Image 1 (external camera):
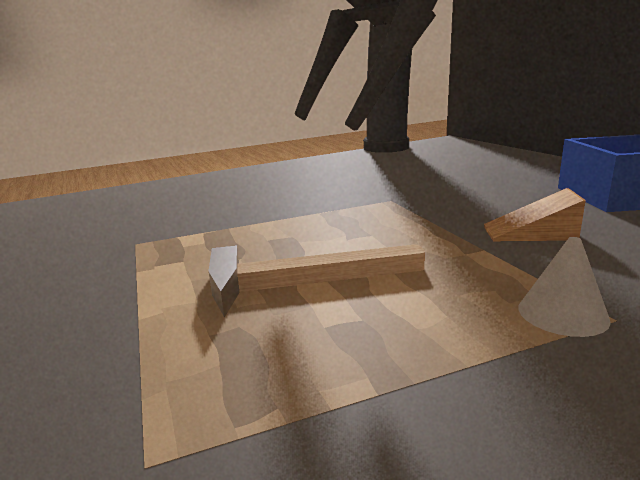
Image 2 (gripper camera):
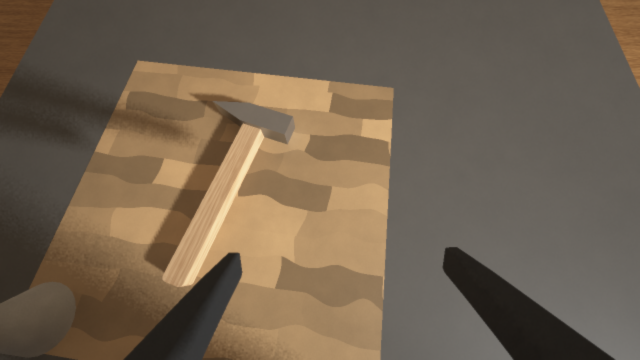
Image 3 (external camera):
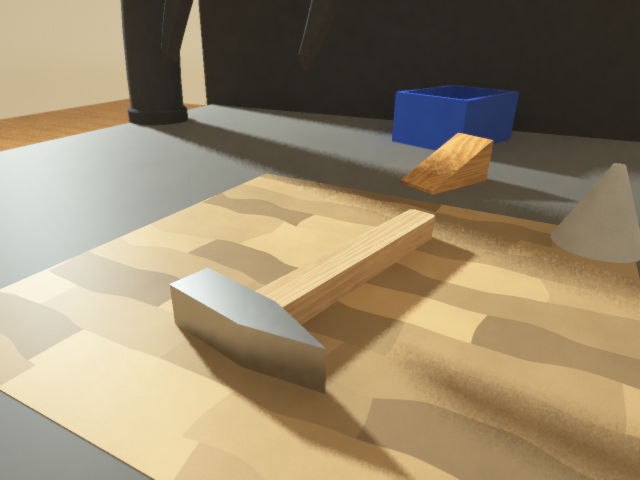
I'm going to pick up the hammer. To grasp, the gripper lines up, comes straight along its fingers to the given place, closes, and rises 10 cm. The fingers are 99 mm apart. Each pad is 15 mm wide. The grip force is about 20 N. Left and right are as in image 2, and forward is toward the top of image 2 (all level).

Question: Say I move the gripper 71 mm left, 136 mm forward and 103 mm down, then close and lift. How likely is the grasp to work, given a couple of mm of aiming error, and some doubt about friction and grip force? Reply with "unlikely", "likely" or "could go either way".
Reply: likely
